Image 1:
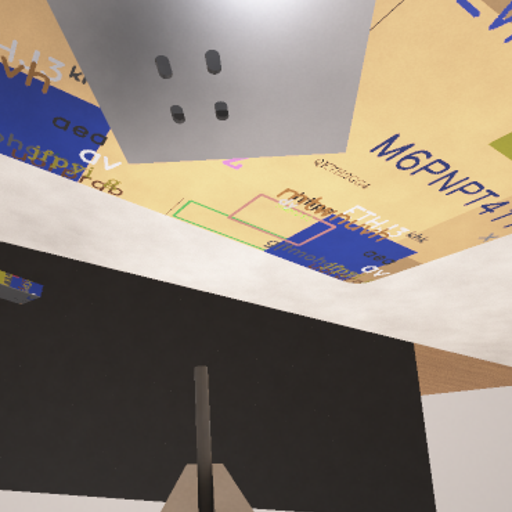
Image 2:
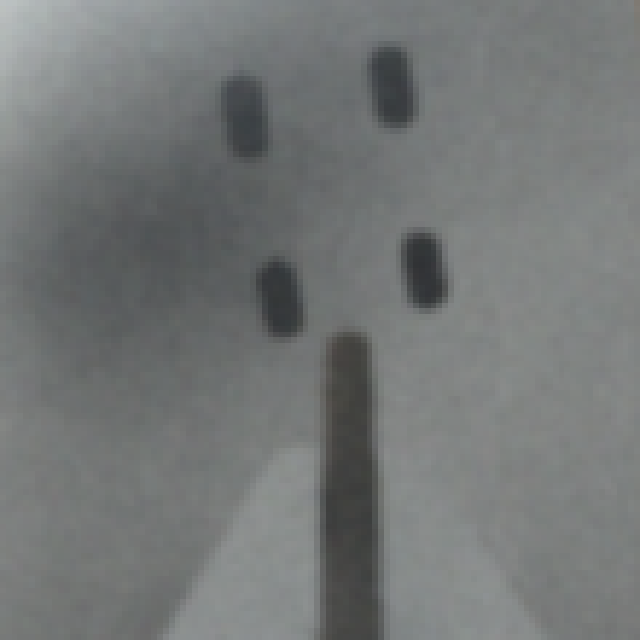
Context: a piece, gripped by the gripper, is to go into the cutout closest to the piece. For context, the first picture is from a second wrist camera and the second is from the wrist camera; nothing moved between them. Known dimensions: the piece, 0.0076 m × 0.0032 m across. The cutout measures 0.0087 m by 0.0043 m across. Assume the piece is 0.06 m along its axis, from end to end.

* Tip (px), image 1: [201, 369]
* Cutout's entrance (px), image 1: [221, 111]
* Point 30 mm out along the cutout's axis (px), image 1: [215, 185]
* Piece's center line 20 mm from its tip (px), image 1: [204, 458]
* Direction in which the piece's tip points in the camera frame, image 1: [-0.02, -0.89, 0.46]
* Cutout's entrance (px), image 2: [245, 116]
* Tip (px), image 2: [348, 384]
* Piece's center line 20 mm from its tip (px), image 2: [349, 500]
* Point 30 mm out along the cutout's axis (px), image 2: [272, 187]
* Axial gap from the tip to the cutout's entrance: 85.0 mm
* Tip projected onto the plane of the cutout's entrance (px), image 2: [246, 118]
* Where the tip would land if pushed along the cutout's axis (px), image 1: [221, 110]

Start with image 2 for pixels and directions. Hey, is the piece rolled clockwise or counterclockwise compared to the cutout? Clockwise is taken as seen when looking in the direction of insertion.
Clockwise

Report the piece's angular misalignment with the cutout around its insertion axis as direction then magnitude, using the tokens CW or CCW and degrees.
CW 9

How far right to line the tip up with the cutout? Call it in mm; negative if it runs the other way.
-0.1

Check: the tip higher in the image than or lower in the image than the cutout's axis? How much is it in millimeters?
0.2 mm lower

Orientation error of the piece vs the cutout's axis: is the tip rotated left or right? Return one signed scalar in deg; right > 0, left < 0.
7

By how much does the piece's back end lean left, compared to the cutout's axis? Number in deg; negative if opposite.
7
